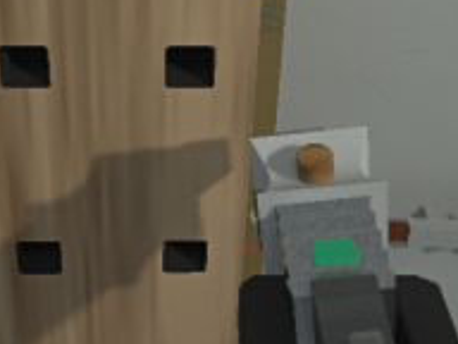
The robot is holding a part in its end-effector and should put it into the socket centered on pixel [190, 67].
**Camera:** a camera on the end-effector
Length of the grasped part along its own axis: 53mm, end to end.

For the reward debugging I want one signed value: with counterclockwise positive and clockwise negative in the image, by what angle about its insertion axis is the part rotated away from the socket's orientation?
8°
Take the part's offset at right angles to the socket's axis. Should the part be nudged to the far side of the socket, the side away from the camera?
No
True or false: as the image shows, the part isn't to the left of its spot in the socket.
True
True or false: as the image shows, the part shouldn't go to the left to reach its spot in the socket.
False
